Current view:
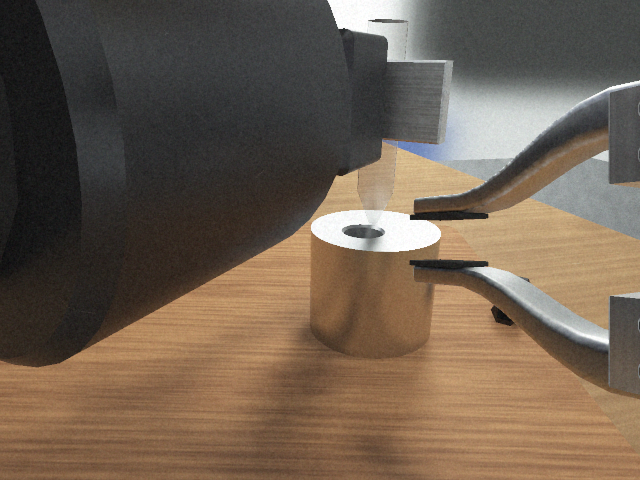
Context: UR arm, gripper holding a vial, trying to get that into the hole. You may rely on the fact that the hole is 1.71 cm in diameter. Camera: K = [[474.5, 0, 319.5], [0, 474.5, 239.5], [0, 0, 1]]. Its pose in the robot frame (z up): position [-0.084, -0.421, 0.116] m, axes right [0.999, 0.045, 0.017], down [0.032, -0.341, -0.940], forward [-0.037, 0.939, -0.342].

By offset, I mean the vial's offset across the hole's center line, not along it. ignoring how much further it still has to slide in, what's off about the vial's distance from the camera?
it's too far
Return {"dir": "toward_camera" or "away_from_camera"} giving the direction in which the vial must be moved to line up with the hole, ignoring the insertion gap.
{"dir": "toward_camera"}
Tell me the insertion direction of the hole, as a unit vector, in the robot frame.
[0.00, 0.00, -1.00]
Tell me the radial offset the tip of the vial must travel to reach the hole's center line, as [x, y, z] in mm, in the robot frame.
[-4.7, -11.4, 0.0]
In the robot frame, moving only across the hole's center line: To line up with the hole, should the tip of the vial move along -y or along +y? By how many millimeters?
-y, 11.4 mm
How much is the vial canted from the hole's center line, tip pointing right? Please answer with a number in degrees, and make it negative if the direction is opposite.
-1
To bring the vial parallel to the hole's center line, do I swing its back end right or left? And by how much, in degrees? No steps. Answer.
Left, 1 deg
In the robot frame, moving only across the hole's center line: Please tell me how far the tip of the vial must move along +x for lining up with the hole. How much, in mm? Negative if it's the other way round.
-4.7
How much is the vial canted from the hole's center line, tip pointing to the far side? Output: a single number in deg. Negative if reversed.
0
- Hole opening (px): [363, 231]
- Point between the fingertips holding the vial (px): [385, 86]
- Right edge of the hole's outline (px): [383, 232]
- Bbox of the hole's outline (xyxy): [344, 225, 382, 237]
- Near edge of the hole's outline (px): [362, 237]
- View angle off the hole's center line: 71 deg
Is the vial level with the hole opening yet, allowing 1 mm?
Yes
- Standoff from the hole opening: 0.7 mm
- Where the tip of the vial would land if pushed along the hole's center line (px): [372, 223]
